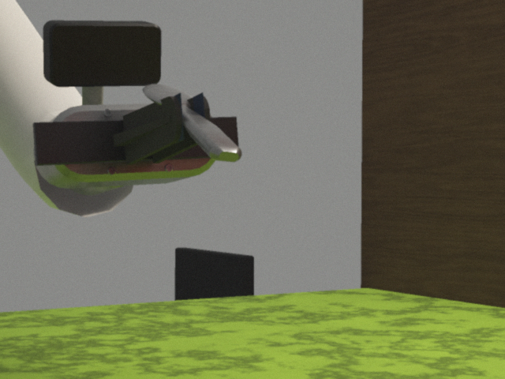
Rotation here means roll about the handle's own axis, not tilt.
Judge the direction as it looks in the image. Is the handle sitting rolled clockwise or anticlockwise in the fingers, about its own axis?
Clockwise
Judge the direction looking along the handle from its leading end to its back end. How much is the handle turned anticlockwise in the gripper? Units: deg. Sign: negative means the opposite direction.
-8
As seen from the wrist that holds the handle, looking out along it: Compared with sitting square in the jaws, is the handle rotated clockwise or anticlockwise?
Anticlockwise
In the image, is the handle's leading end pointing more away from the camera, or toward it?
Toward
